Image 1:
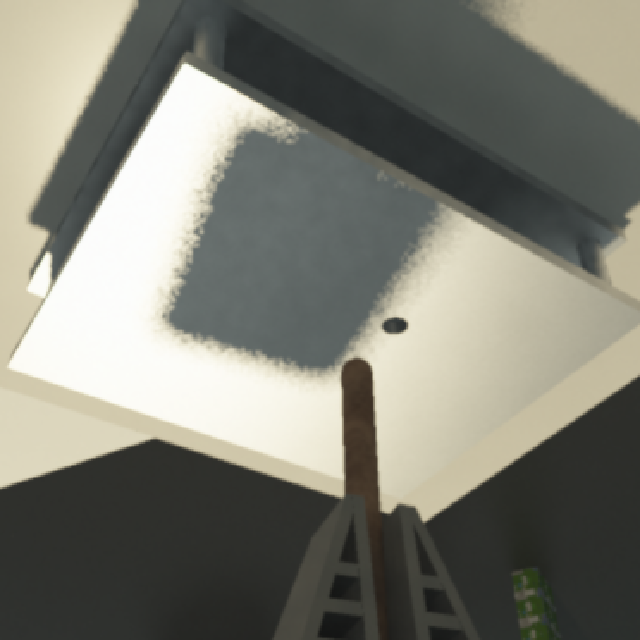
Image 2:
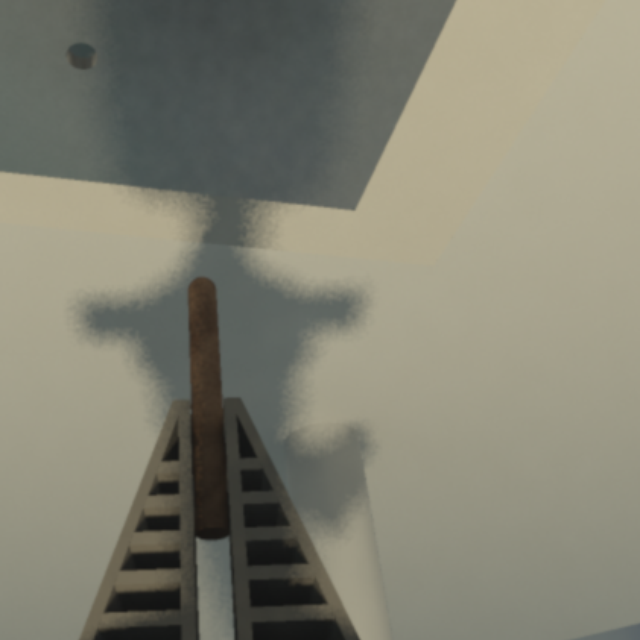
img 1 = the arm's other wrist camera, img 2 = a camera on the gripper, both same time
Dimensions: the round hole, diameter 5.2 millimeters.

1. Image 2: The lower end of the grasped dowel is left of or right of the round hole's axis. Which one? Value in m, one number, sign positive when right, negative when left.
0.0206
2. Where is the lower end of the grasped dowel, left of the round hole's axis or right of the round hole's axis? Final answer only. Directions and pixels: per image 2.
right
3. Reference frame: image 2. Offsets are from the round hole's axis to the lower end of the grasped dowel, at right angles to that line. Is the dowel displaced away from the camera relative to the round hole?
Yes
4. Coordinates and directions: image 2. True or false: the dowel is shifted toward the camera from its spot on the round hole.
False
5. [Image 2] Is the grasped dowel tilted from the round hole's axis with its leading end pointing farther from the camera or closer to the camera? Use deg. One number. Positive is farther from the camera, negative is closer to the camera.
0
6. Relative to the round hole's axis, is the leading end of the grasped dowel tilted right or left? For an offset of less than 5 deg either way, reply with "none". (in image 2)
none
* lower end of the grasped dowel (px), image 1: [356, 361]
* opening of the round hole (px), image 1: [395, 325]
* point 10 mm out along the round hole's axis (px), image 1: [398, 366]
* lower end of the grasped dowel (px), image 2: [201, 280]
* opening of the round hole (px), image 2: [81, 56]
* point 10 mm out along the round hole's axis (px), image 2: [78, 94]
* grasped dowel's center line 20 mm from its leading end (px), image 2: [205, 381]
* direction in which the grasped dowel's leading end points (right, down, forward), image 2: [-0.03, -0.81, 0.58]
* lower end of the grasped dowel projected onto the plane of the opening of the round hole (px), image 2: [196, 152]
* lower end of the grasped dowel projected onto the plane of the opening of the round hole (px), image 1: [350, 216]
